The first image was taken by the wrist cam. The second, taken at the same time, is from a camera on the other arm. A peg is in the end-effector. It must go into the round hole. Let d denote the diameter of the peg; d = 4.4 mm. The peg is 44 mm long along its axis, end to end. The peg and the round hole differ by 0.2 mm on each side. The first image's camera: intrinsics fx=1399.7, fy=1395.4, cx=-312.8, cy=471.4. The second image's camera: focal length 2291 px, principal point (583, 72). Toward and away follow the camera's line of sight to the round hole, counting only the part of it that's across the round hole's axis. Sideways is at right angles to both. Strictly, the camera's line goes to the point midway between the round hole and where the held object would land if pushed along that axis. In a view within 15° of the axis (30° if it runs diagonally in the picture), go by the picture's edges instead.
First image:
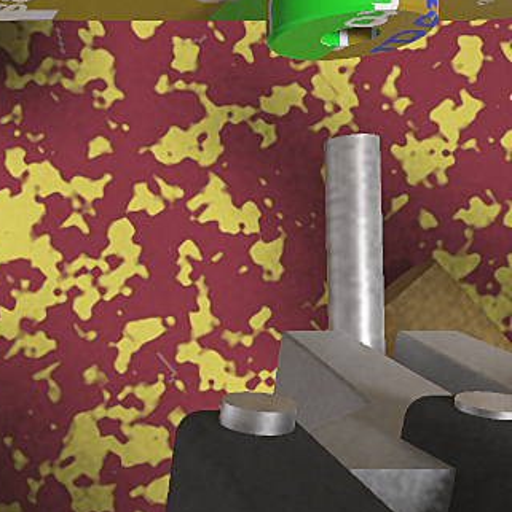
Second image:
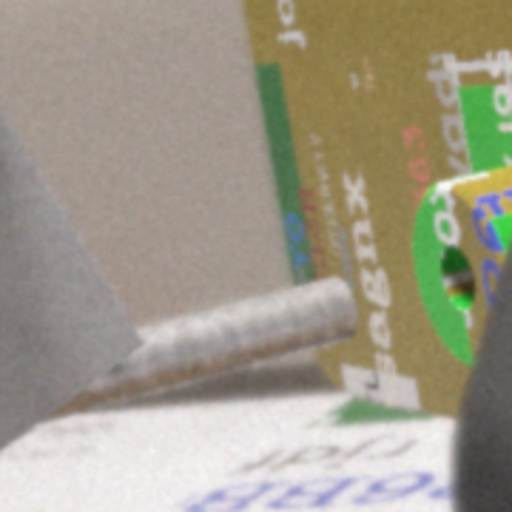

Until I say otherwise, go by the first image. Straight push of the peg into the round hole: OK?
Yes. It's lined up and straight, so guide it straight in.
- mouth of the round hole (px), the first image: (350, 36)
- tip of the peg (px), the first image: (351, 140)
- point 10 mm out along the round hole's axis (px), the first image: (352, 148)
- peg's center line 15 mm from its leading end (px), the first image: (355, 310)
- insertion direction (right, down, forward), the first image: [0.00, -1.00, 0.04]
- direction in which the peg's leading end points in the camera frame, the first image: [-0.01, -1.00, 0.04]
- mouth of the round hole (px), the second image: (458, 277)
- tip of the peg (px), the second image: (341, 308)
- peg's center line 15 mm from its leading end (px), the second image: (140, 362)
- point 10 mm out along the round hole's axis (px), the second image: (333, 311)
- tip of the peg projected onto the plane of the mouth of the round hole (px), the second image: (457, 277)
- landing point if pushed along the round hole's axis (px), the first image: (349, 36)
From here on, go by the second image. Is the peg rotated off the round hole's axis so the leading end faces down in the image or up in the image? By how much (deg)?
0 degrees
